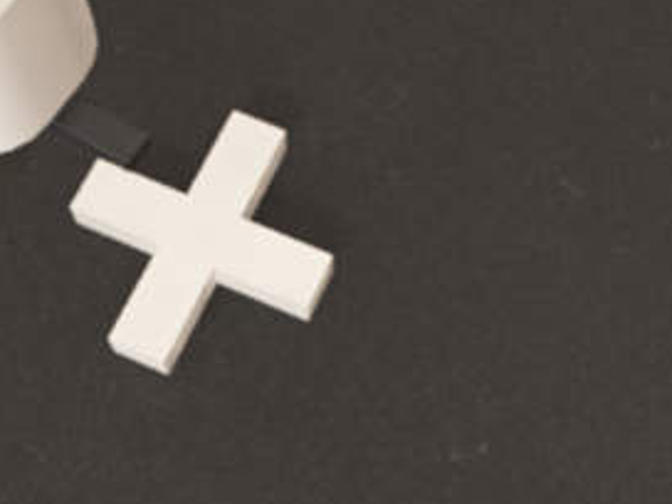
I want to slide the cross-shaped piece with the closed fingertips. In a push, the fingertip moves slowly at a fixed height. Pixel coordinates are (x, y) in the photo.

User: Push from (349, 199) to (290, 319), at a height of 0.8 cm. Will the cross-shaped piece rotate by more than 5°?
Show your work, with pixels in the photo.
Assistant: In the photo, it goes mostly down.
The center of mass is at (201, 238).
The push's line passes right of the center of mass.
Pushing down, right of the center of mass, turns it clockwise.
Answer: Yes
